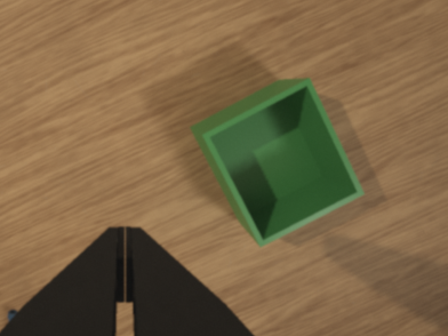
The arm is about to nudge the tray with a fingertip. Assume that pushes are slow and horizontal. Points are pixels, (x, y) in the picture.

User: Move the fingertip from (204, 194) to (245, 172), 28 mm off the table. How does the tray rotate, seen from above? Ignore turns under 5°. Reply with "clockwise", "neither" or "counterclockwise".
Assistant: neither
